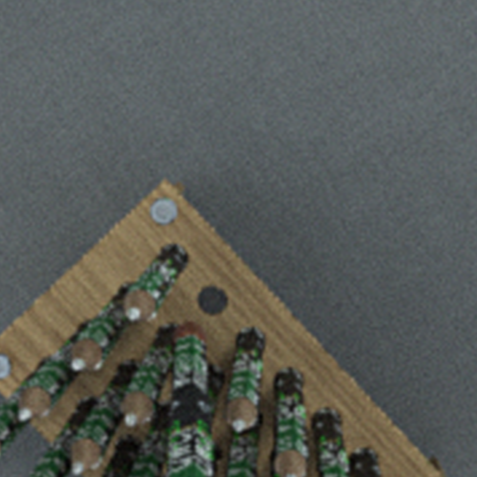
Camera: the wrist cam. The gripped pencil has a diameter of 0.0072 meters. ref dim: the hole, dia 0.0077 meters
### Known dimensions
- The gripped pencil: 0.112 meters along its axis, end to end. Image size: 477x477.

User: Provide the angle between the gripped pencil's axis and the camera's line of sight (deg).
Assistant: 14°

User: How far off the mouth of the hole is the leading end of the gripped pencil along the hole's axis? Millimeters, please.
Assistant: Can't tell exactly from nearly end-on: probably 13 to 38 mm. A look from the side would help.

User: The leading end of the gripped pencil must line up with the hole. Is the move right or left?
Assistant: right

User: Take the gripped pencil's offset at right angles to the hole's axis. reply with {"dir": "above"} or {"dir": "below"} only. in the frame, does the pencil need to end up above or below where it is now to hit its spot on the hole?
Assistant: {"dir": "above"}

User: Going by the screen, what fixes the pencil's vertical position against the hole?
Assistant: Bring it higher

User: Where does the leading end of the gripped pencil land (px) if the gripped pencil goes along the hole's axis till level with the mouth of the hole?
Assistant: (201, 306)

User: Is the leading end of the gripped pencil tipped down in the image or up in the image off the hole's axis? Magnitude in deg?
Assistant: up, 1°

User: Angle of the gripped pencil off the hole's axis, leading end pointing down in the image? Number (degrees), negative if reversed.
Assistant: -1

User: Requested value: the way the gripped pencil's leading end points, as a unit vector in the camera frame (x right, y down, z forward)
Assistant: [-0.03, -0.22, 0.98]

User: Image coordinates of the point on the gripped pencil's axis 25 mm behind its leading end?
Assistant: (189, 368)

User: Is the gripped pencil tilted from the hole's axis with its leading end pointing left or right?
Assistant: left

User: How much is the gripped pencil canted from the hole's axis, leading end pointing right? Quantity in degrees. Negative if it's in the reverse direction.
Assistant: -5

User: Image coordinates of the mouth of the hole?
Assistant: (211, 300)

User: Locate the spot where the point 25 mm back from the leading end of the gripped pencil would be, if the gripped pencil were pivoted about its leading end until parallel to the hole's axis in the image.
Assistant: (177, 366)

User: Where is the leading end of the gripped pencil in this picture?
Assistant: (189, 336)

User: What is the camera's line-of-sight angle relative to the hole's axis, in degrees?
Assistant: 12°

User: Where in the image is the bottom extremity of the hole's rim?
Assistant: (211, 315)
